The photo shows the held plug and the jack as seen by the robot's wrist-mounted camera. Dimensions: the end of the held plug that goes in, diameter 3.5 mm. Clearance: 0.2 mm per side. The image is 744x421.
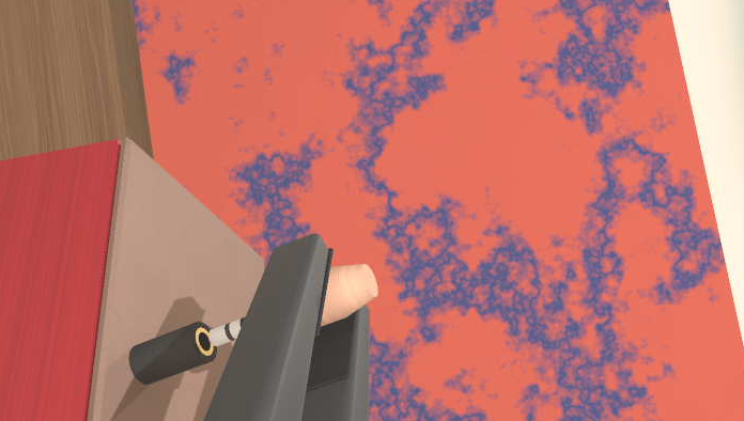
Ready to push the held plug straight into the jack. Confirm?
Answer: Yes. It's lined up and straight, so guide it straight in.
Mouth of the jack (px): (204, 341)
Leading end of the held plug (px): (211, 338)
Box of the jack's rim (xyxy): [198, 332, 210, 351]
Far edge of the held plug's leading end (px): (214, 337)
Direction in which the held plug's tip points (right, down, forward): [-0.90, 0.34, 0.27]
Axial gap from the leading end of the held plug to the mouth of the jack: 2 mm
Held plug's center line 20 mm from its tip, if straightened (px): (299, 306)
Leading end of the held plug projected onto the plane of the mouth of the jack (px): (204, 341)
